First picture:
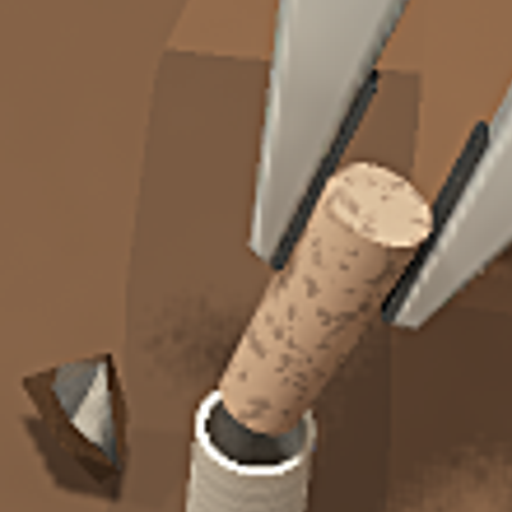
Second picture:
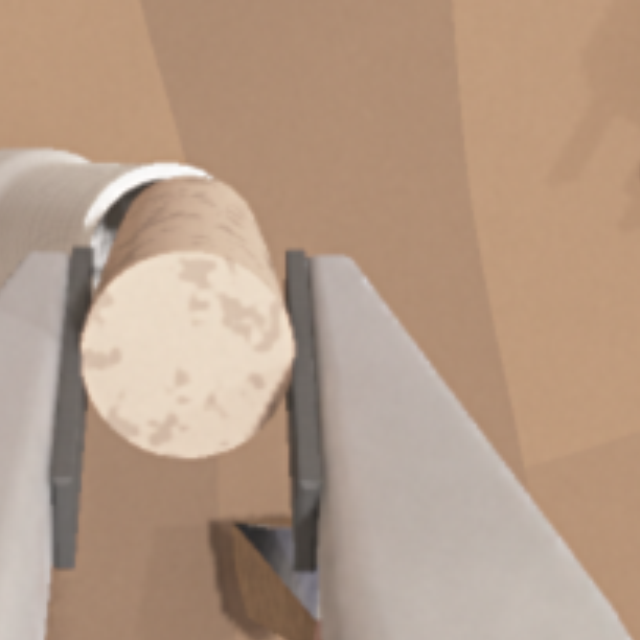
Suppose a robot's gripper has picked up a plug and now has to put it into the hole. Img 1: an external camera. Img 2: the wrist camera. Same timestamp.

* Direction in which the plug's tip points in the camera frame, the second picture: [0.01, -0.21, 0.98]
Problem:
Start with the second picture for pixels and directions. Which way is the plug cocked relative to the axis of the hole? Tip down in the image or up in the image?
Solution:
Up
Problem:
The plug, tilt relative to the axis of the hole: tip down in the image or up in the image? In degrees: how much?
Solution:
Up, 12°
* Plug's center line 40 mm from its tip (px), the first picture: (369, 220)
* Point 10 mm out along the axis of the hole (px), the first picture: (262, 386)
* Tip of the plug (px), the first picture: (259, 401)
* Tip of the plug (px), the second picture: (189, 242)
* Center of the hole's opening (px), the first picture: (256, 427)
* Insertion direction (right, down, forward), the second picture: [-0.28, -0.04, 0.96]
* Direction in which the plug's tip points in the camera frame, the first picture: [-0.38, 0.69, 0.62]
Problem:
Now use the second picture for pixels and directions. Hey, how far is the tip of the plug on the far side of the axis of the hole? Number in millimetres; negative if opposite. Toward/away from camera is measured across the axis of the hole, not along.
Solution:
-0.5
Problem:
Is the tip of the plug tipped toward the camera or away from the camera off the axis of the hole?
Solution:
Away
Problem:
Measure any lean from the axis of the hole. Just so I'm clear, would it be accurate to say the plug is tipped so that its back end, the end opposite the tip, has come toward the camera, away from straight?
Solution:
Yes
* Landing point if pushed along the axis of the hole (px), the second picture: (164, 239)
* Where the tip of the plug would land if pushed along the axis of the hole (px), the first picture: (254, 436)
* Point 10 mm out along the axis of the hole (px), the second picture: (195, 260)
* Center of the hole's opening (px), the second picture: (167, 256)
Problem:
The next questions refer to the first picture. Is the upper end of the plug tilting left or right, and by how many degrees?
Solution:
Right, 18 degrees
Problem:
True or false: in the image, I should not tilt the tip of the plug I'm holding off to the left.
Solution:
True
